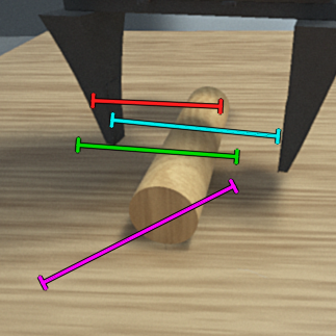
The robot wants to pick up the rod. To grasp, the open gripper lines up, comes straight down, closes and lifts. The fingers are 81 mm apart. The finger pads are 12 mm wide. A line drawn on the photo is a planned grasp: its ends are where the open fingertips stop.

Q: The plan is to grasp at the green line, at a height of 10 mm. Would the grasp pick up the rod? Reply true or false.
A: true
